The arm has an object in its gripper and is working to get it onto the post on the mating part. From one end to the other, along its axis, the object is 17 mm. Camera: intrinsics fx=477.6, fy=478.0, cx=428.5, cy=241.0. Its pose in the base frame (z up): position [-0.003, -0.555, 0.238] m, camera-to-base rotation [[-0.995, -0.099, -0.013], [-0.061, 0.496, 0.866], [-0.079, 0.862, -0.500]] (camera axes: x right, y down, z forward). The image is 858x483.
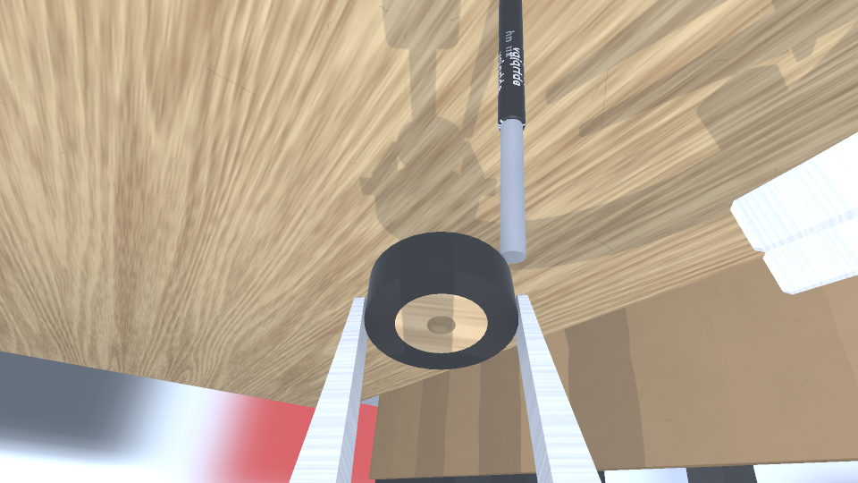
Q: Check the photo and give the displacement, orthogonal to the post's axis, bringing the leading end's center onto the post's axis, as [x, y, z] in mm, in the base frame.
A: [-22.1, -7.8, 0.0]

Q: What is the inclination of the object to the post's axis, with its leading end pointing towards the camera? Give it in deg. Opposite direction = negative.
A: -18

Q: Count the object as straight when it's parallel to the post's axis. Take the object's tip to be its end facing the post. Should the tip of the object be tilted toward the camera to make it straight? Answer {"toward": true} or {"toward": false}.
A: {"toward": true}

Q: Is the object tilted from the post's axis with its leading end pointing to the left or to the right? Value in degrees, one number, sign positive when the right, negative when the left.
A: -5

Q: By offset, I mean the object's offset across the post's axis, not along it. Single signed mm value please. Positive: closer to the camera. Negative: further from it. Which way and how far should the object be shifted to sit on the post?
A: 4.8

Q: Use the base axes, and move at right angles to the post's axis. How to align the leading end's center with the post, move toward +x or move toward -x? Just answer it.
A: -x

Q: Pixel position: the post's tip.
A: [512, 257]

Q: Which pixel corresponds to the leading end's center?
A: [440, 284]

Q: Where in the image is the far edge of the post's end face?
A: [511, 263]

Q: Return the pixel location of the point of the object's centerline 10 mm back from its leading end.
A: [440, 307]

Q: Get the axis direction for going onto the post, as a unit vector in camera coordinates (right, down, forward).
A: [0.08, -0.86, 0.50]

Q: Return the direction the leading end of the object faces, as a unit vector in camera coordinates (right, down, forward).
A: [0.01, -0.66, 0.75]

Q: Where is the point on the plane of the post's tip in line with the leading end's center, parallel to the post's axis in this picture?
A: [442, 261]

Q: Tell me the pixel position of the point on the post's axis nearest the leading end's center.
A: [513, 280]

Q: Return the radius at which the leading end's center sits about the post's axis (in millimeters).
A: 23.4
